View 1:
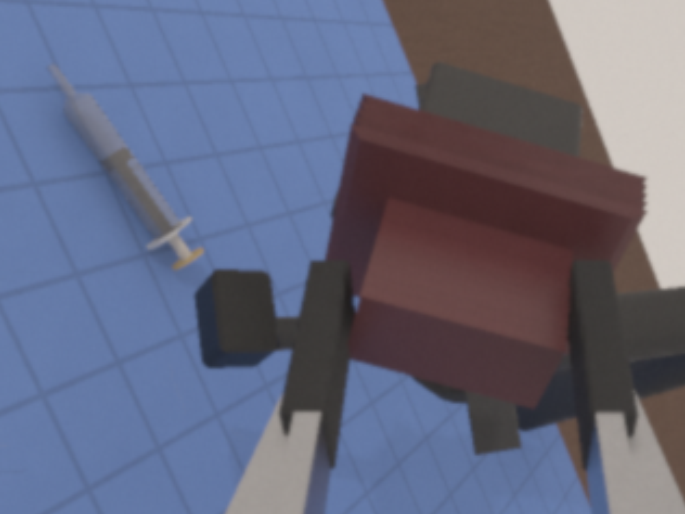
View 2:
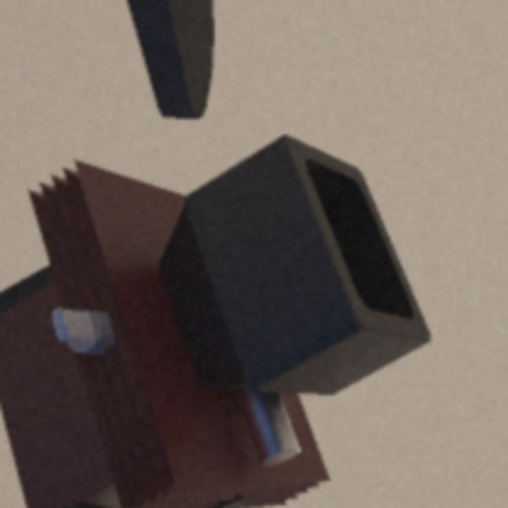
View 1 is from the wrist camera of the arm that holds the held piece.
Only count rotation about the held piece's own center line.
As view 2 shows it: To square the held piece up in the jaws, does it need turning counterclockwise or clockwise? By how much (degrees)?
clockwise, 14.7°
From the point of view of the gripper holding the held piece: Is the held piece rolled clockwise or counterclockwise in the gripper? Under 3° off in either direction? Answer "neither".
clockwise
